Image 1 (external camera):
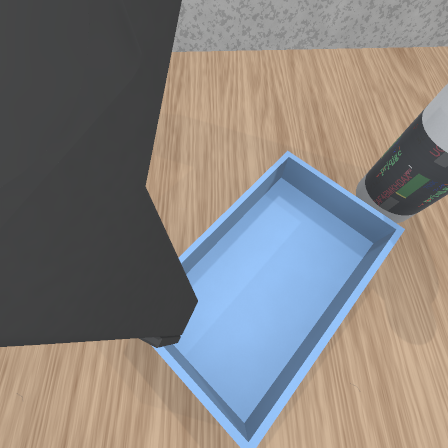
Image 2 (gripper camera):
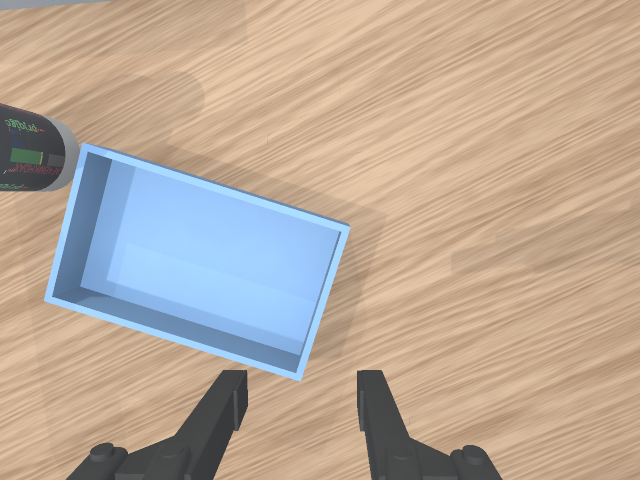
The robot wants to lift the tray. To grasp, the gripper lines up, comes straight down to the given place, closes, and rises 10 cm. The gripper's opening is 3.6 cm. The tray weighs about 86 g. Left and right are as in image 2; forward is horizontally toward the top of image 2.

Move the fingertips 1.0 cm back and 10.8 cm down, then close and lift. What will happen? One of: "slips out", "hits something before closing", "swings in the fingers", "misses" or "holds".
holds

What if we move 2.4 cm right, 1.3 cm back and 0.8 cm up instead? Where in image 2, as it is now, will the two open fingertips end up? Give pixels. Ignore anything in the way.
[318, 441] and [434, 442]

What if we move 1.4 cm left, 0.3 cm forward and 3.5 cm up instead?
[164, 442] and [309, 443]

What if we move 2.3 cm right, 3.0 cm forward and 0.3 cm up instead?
[315, 300] and [430, 300]

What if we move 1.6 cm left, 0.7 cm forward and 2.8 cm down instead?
[221, 338] and [312, 338]
